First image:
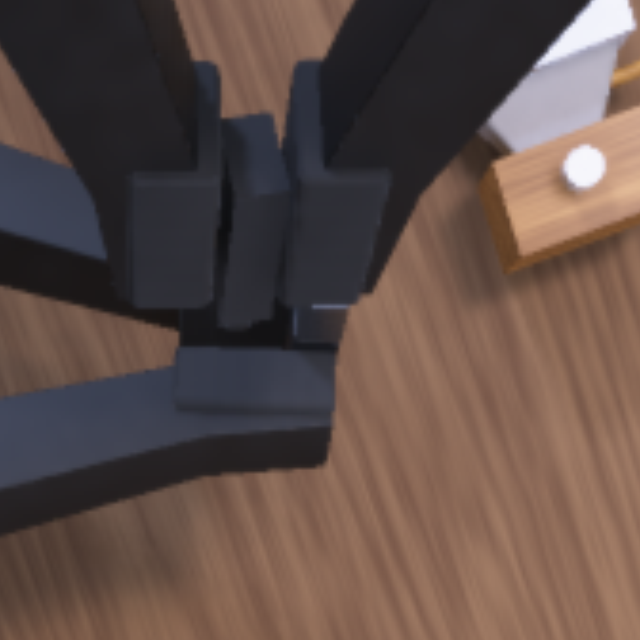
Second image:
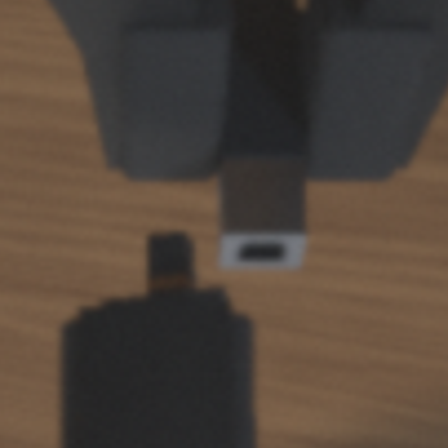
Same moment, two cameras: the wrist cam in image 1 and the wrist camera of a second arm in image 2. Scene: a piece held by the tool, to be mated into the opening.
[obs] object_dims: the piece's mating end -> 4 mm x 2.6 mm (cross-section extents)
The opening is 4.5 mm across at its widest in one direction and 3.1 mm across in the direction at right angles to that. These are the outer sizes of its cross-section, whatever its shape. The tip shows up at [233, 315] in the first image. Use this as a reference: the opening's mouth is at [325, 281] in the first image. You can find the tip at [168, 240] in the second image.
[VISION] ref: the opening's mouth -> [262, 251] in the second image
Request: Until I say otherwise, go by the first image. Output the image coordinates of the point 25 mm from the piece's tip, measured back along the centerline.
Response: [252, 165]
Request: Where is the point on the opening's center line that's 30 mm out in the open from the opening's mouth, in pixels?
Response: [366, 97]
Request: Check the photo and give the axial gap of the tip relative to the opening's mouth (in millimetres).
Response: 4.9 mm
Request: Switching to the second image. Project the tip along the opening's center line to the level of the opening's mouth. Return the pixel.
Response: [168, 184]
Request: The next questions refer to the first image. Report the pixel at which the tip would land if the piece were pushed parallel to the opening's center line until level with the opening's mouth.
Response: [230, 340]
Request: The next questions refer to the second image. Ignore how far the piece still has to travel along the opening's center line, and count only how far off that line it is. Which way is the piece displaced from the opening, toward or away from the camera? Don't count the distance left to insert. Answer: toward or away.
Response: toward
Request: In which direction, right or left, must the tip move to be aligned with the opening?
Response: Right
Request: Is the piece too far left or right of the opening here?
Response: left
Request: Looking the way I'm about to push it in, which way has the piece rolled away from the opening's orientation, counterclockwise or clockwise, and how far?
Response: Counterclockwise, 14°.
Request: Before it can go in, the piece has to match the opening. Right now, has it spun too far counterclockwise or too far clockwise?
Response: counterclockwise
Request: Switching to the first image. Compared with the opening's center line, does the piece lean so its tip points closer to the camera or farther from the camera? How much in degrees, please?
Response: 0 deg
